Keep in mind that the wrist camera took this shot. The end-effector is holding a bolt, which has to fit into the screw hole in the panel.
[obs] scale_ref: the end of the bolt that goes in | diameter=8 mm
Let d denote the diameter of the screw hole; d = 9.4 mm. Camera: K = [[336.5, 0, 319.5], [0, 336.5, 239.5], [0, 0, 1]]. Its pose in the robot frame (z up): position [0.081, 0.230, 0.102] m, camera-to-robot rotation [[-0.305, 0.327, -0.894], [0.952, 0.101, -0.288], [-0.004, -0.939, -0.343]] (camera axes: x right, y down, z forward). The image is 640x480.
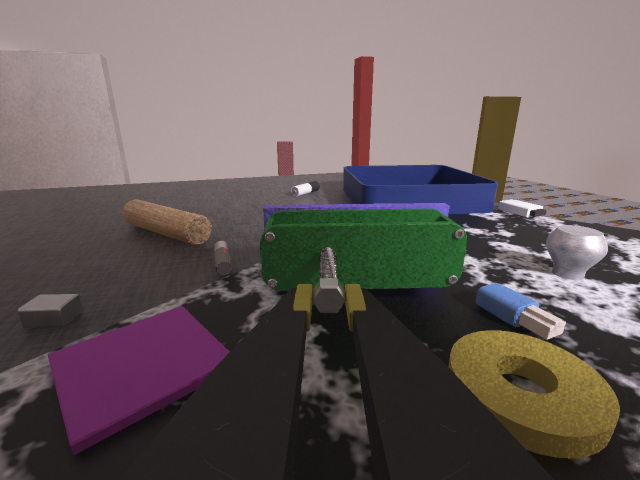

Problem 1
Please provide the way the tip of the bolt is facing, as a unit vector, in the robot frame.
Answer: [-0.96, -0.29, 0.03]

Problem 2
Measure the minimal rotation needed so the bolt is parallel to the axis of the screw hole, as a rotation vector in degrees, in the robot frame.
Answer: [1, -1, 3]

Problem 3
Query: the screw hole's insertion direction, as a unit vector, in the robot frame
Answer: [-0.94, -0.34, 0.00]

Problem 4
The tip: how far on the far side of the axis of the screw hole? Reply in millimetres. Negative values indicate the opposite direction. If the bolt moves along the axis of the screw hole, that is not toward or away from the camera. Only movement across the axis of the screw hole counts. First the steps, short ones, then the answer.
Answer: Tip at (327, 254), screw hole at (328, 258)
Gap along the axis ≈ 0.4 mm
Pushed straight in, it lands at (327, 253)
Its miss has a component of 5.1 px towards the camera
Scale that way ≈ 1.74 px/mm
Offset = 5.1 / 1.74 = 2.9 mm
Final answer: -2.9

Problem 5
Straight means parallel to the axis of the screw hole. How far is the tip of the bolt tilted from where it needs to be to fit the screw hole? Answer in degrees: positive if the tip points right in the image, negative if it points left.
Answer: +3°

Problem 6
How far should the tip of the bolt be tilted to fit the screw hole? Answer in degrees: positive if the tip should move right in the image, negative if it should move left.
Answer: -3°

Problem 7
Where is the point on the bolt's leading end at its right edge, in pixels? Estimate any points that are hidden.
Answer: (335, 253)

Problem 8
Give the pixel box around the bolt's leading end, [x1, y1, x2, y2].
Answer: [320, 247, 335, 260]

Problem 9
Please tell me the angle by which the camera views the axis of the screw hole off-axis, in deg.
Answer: 24

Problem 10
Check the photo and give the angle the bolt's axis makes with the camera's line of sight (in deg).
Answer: 24

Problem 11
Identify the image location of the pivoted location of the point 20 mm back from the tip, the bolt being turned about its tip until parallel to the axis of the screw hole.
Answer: (330, 270)
